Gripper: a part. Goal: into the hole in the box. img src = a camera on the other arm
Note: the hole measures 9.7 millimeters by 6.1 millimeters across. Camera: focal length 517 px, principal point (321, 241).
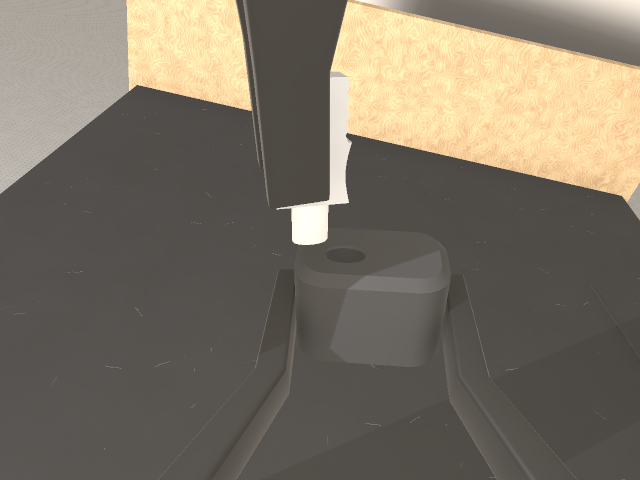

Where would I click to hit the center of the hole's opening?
(345, 254)
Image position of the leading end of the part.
(309, 240)
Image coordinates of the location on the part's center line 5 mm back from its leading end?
(310, 220)
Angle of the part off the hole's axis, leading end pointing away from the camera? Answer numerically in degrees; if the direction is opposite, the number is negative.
-8
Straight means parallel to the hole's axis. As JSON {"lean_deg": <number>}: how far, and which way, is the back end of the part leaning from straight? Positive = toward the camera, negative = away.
{"lean_deg": -8}
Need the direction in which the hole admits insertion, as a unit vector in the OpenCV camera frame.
[0.00, 0.82, 0.57]
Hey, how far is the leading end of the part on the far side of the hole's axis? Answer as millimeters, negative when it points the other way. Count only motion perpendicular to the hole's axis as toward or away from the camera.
-1.3
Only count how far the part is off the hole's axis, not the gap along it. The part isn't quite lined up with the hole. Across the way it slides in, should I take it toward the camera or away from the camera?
away
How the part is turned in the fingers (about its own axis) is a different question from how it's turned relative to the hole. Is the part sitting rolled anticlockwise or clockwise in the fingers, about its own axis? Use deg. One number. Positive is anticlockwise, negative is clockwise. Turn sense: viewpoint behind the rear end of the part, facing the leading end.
2
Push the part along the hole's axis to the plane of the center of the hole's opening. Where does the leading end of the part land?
(310, 257)
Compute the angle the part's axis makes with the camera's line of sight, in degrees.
63 degrees
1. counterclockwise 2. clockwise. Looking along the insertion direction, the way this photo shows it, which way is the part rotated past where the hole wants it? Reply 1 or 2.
1
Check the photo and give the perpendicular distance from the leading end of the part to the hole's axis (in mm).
8.6 mm
